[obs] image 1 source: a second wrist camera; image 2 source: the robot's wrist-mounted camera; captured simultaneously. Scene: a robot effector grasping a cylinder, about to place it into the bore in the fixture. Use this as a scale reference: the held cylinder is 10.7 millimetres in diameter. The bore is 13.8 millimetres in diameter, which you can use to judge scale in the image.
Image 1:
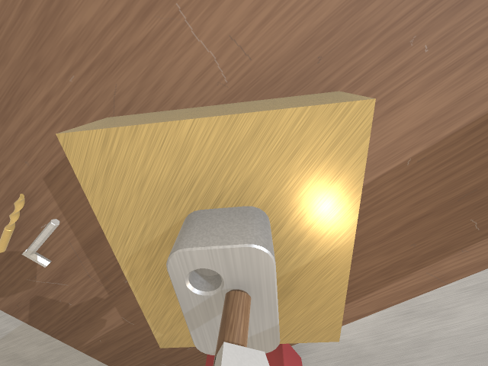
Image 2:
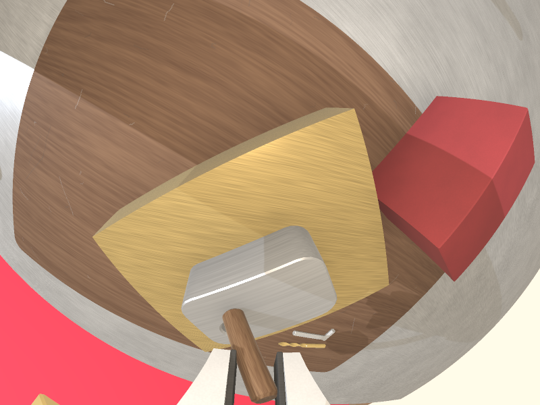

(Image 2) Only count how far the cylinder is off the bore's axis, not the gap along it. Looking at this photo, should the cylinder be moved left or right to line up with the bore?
It should be moved right.
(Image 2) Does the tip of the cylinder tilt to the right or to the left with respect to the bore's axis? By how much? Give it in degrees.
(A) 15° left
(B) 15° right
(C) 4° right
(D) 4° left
A
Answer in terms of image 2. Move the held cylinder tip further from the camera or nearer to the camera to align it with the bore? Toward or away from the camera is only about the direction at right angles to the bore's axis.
further
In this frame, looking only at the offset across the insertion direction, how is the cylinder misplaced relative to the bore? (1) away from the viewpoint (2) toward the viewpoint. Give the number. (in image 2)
2
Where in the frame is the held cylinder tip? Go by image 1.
(238, 293)
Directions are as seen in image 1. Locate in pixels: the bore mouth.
(204, 282)
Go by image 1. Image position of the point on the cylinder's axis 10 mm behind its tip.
(235, 320)
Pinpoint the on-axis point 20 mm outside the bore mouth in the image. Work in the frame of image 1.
(194, 332)
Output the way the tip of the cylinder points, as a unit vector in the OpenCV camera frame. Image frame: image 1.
[0.12, -0.65, 0.75]
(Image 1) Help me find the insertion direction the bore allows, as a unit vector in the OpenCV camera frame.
[0.02, -0.46, 0.89]
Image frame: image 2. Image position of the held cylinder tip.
(232, 314)
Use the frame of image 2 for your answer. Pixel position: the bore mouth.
(234, 329)
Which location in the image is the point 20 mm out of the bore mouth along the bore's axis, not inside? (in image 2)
(235, 361)
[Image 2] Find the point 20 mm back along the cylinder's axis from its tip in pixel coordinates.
(245, 348)
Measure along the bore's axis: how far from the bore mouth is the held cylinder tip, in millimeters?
1 mm
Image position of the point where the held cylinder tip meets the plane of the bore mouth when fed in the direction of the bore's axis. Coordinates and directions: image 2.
(232, 312)
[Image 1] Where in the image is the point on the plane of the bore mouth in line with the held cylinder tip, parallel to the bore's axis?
(238, 291)
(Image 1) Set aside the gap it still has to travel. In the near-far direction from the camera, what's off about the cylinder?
It's too far from the camera.
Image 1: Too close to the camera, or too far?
Too far.
